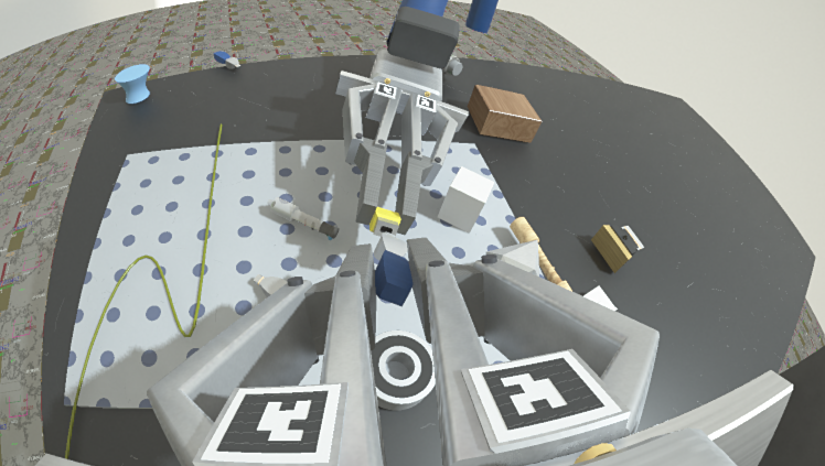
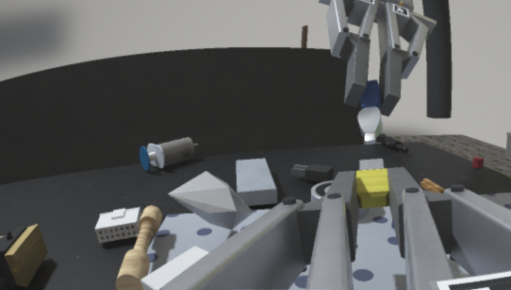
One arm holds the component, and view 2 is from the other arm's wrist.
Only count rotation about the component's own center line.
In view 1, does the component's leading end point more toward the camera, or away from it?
Away
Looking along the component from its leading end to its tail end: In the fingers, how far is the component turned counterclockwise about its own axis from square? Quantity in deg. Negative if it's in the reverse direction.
31
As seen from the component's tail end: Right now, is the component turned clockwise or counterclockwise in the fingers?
Clockwise
